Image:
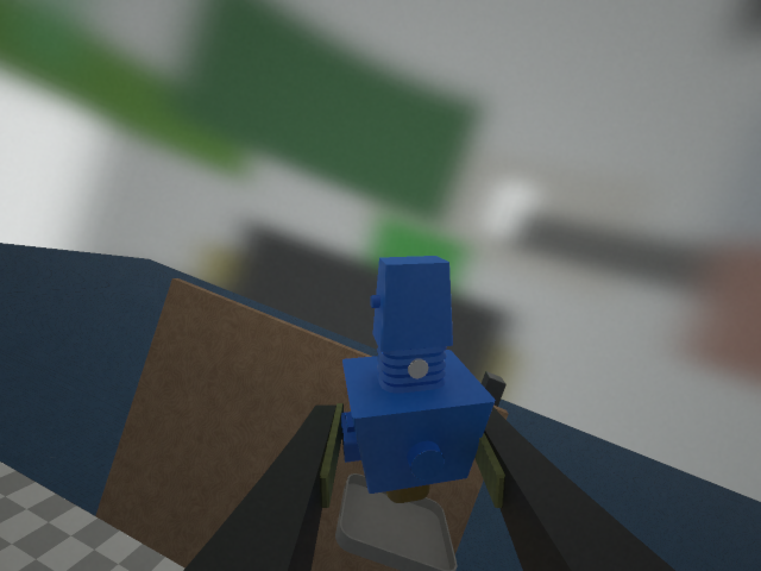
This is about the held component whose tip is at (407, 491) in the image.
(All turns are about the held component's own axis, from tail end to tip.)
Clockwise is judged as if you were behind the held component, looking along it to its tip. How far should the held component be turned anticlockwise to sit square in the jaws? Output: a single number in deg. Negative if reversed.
-11
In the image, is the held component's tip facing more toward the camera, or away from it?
Away
